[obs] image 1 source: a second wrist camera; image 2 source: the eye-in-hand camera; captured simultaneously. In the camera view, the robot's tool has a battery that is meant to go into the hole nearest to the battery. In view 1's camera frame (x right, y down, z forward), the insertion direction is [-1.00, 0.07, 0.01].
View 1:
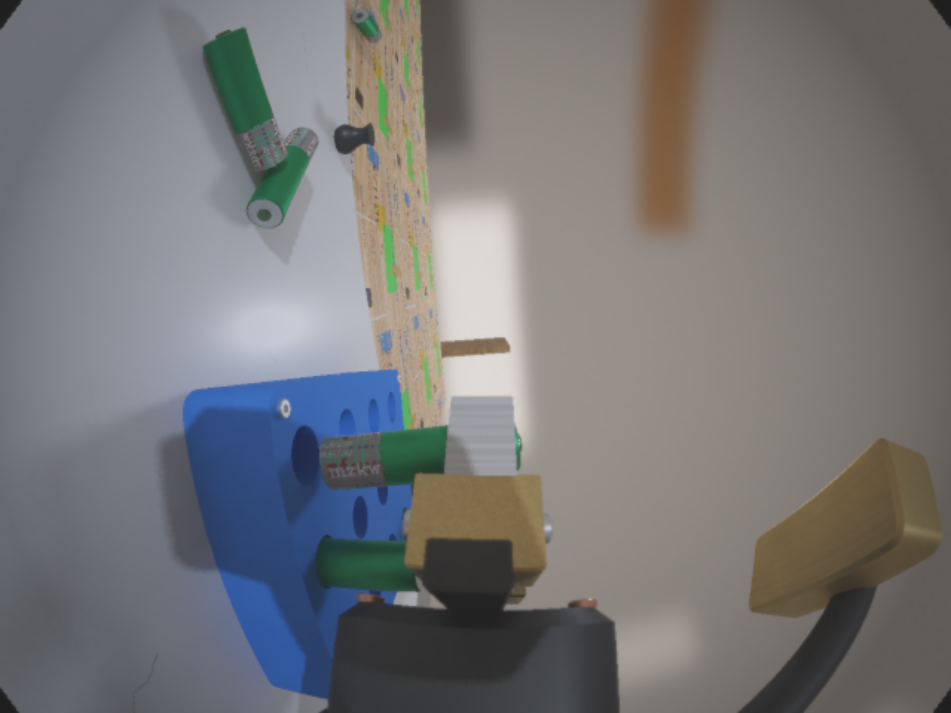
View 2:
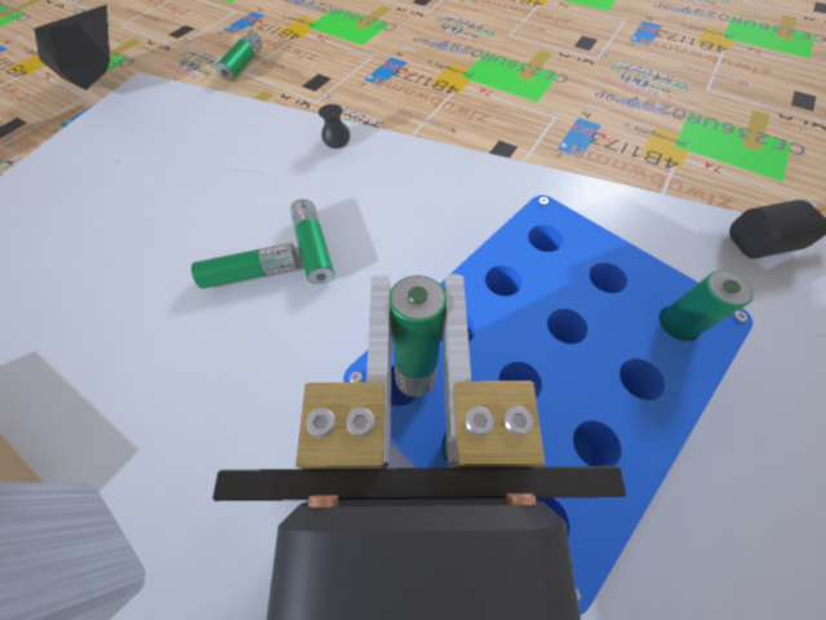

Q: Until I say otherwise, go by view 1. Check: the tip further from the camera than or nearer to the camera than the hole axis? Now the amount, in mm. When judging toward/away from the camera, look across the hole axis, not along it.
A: Further, 5.8 mm
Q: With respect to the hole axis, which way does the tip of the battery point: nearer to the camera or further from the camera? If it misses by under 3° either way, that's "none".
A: Nearer
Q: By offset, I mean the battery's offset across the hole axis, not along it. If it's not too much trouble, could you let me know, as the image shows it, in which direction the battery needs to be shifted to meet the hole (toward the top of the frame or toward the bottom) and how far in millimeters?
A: Toward the top of the frame, 2.0 mm
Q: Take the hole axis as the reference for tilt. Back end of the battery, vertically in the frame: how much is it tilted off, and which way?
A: 4°, up
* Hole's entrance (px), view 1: [306, 455]
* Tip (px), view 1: [328, 463]
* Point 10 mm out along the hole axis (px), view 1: [341, 455]
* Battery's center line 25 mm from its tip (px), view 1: [419, 455]
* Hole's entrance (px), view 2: [399, 384]
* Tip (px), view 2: [415, 378]
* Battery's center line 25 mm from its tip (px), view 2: [416, 345]
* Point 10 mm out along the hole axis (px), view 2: [397, 376]
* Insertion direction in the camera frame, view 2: [0.02, 0.48, 0.88]
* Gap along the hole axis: 3.7 mm
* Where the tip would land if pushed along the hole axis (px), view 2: [415, 381]
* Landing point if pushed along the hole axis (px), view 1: [316, 463]
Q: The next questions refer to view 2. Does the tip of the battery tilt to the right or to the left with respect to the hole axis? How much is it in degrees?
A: Left, 2°
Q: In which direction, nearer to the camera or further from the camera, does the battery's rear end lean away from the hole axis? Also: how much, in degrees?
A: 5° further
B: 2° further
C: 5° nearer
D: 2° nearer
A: A
